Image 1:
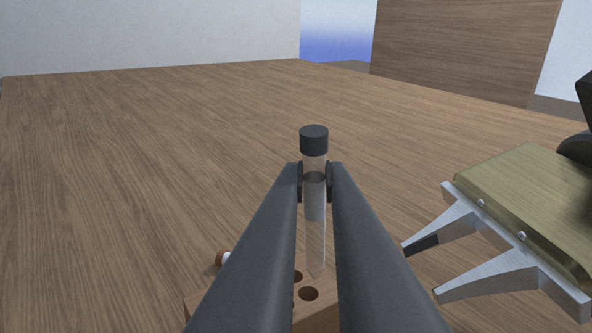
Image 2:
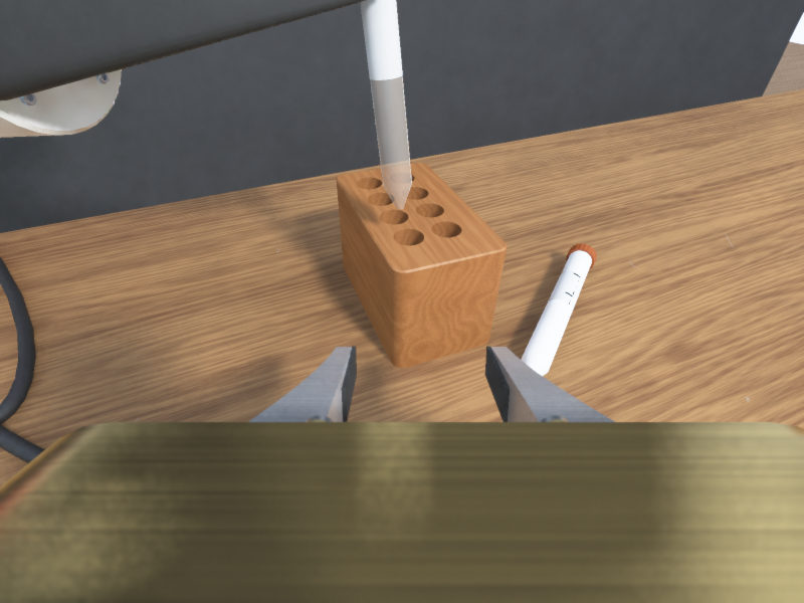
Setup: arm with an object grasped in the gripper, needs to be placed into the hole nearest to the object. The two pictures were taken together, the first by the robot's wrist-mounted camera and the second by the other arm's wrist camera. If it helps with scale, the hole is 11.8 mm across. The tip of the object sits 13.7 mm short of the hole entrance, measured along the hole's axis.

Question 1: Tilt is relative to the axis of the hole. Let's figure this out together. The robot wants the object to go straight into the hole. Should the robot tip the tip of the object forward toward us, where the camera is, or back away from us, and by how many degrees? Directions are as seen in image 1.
Forward toward us, 8 degrees.

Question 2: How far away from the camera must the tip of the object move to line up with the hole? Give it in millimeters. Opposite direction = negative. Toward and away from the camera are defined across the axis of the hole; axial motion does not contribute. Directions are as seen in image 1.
2.7

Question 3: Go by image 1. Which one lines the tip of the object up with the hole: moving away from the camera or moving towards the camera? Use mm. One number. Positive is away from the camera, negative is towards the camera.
2.7

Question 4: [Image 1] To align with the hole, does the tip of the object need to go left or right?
Left

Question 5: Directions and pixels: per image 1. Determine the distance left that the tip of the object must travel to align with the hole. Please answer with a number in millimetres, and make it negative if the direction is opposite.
3.3

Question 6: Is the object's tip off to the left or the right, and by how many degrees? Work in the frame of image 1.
The right, 3°

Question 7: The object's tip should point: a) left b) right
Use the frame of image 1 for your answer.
a
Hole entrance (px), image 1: (308, 293)
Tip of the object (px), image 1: (315, 278)
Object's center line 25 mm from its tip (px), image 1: (314, 243)
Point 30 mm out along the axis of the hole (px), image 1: (310, 249)
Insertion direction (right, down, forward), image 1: [-0.03, 0.91, 0.41]
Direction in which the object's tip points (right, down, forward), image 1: [0.04, 0.85, 0.52]
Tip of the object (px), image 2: (400, 208)
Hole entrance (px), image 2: (408, 237)
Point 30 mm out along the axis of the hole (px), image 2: (411, 161)
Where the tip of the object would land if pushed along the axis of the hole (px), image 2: (399, 240)
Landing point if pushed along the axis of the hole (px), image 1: (313, 297)
